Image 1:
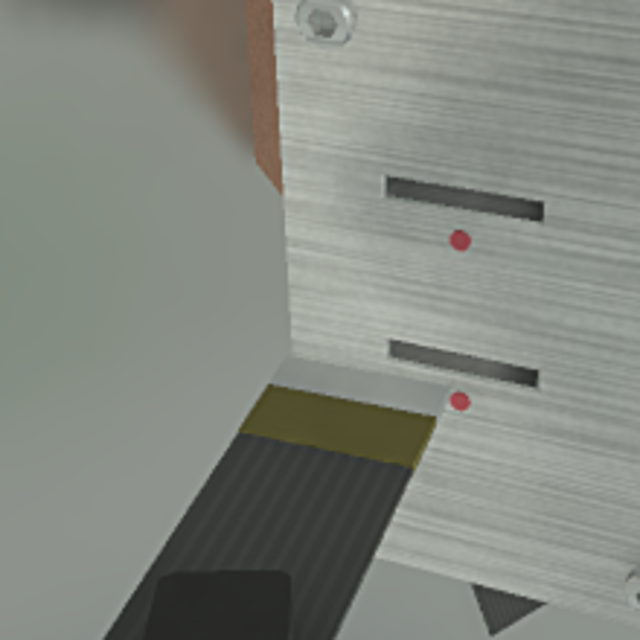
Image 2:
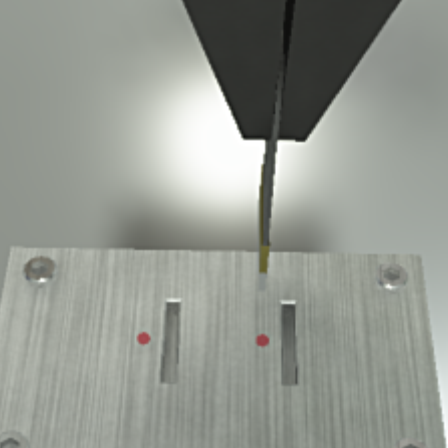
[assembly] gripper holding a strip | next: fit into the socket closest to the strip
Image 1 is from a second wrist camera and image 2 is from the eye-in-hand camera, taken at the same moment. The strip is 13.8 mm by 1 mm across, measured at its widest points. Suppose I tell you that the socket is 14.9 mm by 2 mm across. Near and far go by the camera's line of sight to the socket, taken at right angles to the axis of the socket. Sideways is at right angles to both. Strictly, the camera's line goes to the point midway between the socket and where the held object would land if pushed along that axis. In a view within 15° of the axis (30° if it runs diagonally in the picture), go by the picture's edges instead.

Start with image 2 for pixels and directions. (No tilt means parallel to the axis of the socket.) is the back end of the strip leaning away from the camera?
no
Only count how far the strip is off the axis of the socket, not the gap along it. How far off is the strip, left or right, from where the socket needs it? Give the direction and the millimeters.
5.0 mm left
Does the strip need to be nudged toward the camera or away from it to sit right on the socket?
Toward it
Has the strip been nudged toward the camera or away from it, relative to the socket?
Away from it
